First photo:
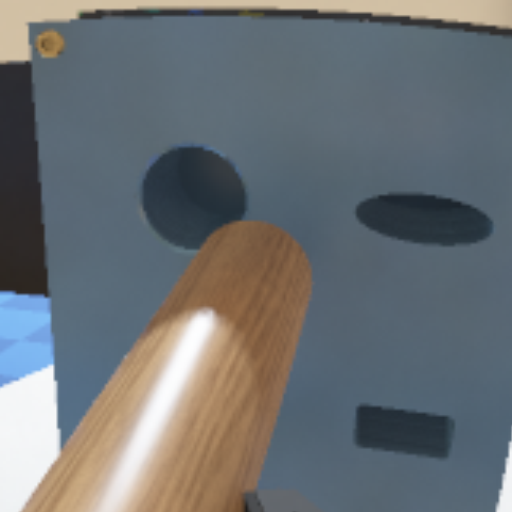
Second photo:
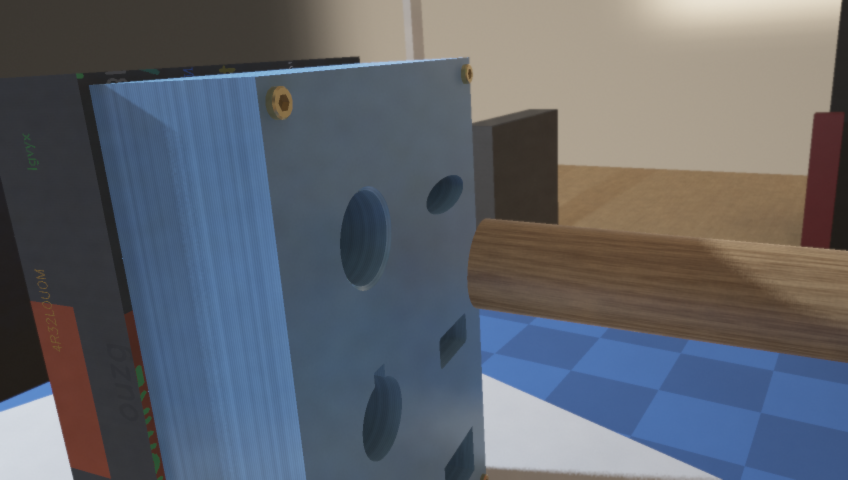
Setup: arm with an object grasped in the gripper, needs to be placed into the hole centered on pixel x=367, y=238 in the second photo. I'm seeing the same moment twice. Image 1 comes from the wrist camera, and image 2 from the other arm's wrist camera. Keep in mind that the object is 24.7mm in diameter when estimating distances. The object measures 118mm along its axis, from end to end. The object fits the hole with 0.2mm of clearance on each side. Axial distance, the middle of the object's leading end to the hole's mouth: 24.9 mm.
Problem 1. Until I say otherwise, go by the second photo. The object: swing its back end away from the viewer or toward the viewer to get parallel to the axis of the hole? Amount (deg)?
toward, 1 degree
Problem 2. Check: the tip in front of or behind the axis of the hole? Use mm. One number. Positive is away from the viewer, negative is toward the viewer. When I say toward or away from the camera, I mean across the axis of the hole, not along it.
20
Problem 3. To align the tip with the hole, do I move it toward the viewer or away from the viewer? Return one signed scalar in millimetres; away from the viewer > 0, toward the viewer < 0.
-20
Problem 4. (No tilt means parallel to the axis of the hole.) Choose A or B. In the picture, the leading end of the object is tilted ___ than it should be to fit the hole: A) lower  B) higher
B
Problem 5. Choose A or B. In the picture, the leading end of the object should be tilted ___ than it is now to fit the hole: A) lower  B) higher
A
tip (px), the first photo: (253, 277)
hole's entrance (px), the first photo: (192, 199)
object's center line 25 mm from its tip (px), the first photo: (234, 319)
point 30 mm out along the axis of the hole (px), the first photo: (162, 227)
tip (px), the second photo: (482, 263)
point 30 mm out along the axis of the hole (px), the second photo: (476, 245)
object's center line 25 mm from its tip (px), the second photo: (575, 274)
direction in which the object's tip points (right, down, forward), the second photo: [-0.92, -0.10, 0.39]
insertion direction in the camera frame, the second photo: [-0.91, -0.06, 0.40]
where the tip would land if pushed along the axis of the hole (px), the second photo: (400, 257)
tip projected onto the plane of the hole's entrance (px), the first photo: (268, 249)
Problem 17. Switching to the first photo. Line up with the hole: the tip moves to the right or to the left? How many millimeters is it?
left, 19 mm
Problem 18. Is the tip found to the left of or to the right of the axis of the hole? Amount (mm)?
right, 19 mm
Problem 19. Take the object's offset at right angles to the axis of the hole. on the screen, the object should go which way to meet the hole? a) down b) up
b
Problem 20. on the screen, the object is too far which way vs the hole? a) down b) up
a
